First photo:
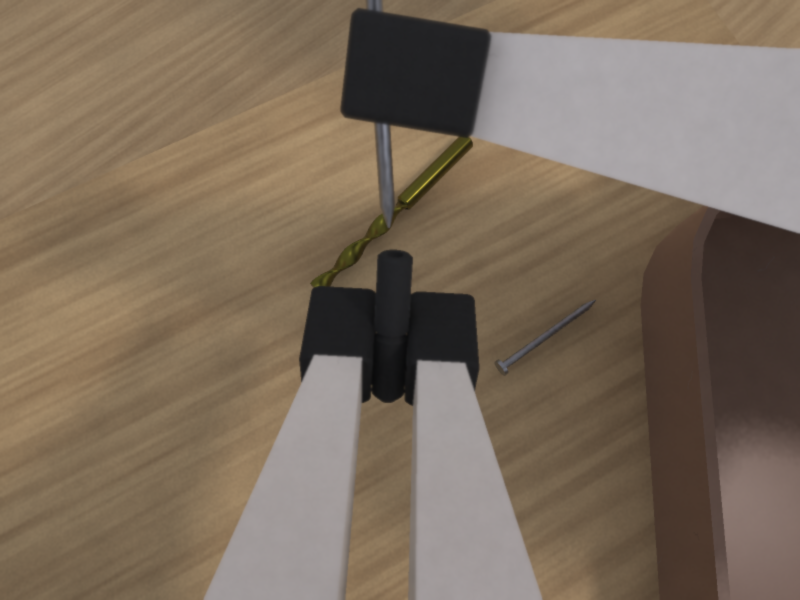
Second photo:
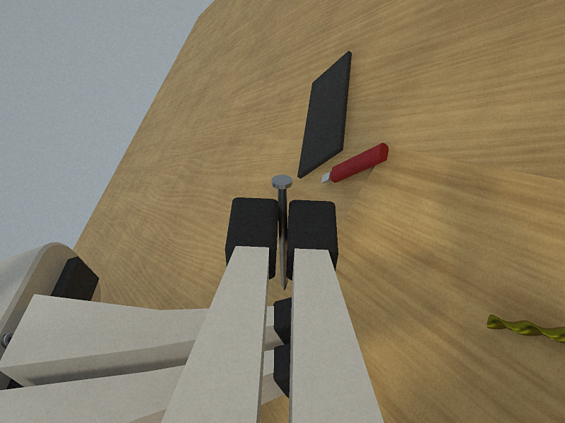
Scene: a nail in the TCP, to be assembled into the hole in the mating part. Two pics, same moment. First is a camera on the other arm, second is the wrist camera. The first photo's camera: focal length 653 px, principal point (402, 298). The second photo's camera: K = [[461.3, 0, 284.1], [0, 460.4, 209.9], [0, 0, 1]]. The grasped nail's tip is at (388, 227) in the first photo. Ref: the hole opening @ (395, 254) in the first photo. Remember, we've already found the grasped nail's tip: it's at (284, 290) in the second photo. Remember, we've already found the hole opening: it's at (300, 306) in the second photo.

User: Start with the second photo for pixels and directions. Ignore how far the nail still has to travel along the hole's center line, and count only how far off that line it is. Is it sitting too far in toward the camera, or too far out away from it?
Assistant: Too far out away from it

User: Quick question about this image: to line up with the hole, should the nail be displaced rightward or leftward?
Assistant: It should be displaced rightward.

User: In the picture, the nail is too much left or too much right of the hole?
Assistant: Too much left

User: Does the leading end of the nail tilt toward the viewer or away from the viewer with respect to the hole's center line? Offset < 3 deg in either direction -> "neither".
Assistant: toward

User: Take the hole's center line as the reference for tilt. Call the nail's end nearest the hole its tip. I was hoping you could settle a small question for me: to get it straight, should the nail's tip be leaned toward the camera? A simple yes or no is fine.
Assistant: No

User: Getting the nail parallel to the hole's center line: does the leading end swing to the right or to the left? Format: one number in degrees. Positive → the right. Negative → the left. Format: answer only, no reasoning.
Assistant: -2

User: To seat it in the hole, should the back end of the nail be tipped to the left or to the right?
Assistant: right
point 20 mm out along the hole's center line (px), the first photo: (403, 110)
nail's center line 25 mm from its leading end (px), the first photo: (375, 25)
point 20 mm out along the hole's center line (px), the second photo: (303, 251)
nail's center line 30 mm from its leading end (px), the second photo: (282, 187)
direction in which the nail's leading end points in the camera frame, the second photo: [0.02, 0.83, 0.56]
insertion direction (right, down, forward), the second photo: [-0.01, 0.77, 0.64]
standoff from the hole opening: 5 mm
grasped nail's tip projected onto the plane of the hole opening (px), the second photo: (284, 303)
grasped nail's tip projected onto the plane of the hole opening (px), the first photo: (387, 264)

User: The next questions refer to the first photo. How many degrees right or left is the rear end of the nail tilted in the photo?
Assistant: 6° left.

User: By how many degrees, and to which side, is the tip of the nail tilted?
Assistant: 6° to the right

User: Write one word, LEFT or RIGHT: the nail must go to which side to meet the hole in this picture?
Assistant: RIGHT

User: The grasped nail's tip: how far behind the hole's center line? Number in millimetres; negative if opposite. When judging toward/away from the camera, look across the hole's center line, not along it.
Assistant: -4
